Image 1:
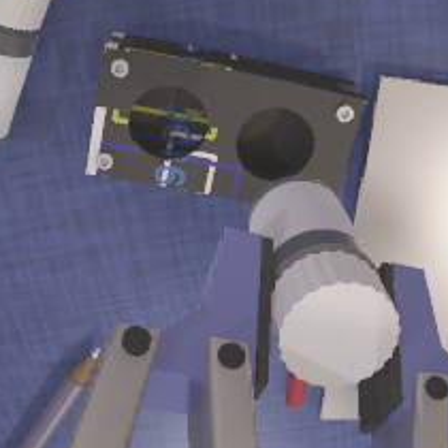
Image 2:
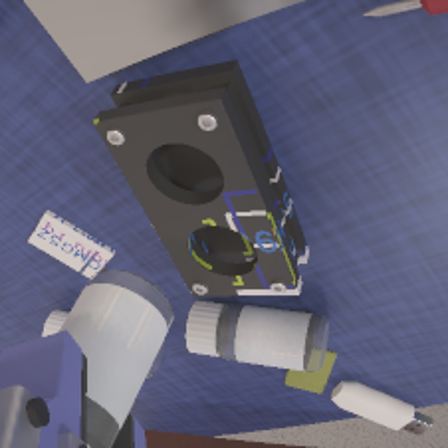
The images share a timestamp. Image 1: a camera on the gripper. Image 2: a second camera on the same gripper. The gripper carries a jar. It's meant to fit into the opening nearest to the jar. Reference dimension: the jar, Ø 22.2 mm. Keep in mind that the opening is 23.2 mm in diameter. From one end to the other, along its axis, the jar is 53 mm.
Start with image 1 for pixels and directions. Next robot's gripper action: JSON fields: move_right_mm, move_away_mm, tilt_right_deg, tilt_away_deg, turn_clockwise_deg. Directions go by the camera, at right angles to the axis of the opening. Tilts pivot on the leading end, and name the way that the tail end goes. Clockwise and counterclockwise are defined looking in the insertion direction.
{"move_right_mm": -0.1, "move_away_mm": -1.5, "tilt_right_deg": -3, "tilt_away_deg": 3, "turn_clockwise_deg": 0}
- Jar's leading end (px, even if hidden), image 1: (294, 216)
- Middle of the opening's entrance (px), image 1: (275, 145)
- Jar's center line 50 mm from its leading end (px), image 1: (336, 328)
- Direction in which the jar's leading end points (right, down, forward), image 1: [-0.18, -0.46, 0.87]
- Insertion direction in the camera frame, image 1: [-0.15, -0.52, 0.84]
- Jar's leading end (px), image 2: (134, 294)
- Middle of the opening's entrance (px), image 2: (184, 175)
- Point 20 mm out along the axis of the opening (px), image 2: (163, 224)
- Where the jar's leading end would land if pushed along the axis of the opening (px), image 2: (187, 172)
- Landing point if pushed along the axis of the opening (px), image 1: (276, 149)
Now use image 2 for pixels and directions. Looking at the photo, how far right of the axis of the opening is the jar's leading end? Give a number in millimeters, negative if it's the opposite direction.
0
